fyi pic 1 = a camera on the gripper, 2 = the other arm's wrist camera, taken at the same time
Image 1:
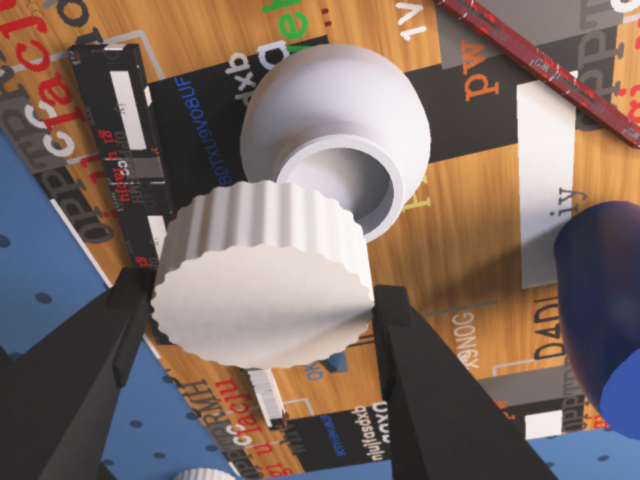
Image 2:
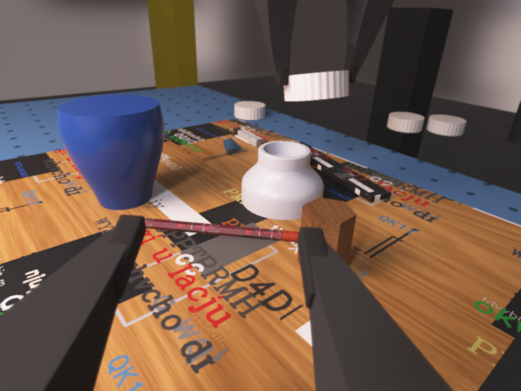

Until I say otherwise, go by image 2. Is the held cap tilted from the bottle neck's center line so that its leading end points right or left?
Right

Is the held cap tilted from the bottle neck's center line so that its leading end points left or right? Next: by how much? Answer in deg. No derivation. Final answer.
8° right

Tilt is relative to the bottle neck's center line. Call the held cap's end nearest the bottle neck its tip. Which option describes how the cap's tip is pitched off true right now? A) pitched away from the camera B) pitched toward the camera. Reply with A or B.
B

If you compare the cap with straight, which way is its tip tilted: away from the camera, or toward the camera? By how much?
Toward the camera, 9 degrees

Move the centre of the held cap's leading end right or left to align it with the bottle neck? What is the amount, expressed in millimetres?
24.4 mm left

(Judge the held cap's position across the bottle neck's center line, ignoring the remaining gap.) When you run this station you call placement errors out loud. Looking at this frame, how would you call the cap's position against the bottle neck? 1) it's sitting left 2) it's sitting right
2
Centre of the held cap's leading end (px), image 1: (266, 255)
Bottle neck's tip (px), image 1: (338, 197)
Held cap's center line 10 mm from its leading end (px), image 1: (265, 284)
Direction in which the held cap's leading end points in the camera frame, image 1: [-0.05, -0.74, 0.67]
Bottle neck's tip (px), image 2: (284, 149)
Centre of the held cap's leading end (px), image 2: (316, 97)
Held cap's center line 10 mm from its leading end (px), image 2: (316, 85)
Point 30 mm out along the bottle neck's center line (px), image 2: (286, 116)
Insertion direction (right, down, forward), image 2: [-0.03, 0.89, 0.46]
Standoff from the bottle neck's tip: 47.1 mm
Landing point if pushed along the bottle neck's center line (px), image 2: (311, 149)
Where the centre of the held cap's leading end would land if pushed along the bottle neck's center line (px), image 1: (276, 171)

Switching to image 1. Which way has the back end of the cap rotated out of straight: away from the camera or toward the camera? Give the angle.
Away from the camera, 12°

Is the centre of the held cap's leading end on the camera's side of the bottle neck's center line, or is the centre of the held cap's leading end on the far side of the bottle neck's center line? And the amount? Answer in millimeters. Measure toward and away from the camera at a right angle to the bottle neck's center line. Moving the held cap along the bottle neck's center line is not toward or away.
10.3 mm to the camera's side

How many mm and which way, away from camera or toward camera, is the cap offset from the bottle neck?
10.3 mm toward the camera.
